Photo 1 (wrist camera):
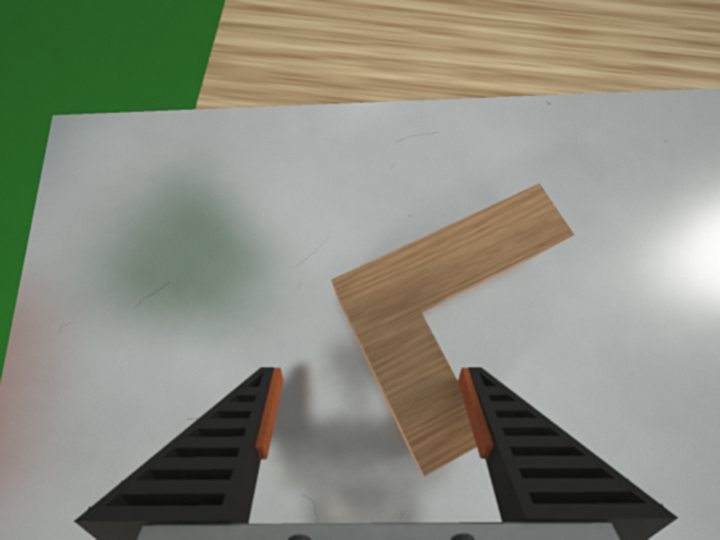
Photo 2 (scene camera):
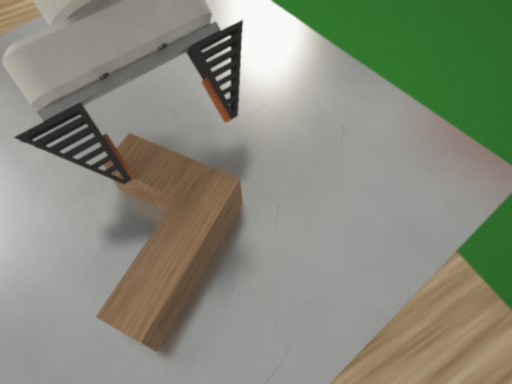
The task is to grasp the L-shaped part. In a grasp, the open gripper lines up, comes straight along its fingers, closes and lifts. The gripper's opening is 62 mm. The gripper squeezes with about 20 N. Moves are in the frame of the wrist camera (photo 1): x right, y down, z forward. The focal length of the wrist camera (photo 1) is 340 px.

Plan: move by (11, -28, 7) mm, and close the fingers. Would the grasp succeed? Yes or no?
No

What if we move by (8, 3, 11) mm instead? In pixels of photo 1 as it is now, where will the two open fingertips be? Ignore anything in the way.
(311, 373) and (472, 372)

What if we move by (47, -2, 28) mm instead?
(405, 350) and (548, 350)

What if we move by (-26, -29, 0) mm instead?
(208, 291) and (385, 292)

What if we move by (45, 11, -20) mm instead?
(420, 431) and (632, 431)
